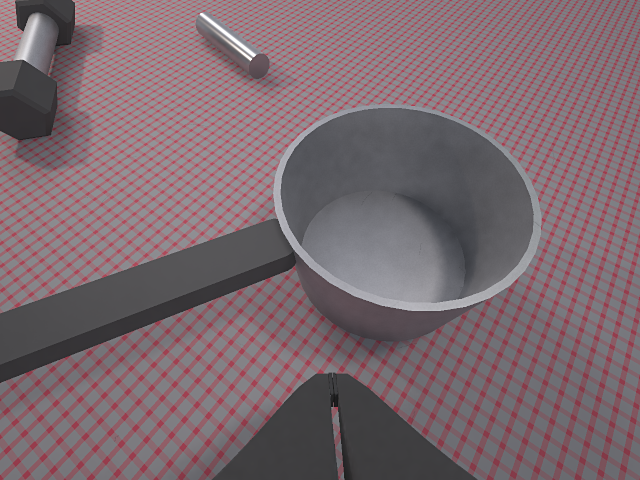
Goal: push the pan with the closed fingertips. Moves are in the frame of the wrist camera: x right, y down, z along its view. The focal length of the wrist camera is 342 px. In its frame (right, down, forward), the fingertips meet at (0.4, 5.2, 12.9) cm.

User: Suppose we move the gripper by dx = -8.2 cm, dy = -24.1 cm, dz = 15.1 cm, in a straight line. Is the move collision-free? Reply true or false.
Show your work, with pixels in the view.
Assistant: Path of the gripper's tip: (331, 378) to (225, 9)
Height above the table: 6.2 cm to 6.2 cm
After 4.3 cm, a finger hits the pan at (316, 274).
Answer: false

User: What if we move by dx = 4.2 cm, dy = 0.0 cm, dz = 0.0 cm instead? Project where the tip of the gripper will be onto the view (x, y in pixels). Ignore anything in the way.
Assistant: (443, 378)

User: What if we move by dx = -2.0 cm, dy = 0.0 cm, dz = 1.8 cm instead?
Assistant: (284, 361)

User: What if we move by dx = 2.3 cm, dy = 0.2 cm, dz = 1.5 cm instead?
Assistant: (386, 367)
